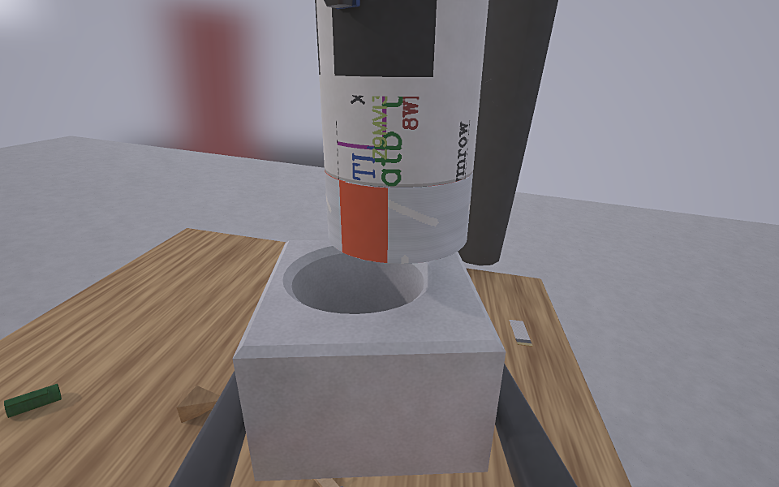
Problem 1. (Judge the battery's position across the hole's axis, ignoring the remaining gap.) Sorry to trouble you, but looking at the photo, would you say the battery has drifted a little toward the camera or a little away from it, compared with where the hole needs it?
toward
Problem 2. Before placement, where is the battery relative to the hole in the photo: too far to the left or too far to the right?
It's too far to the right.
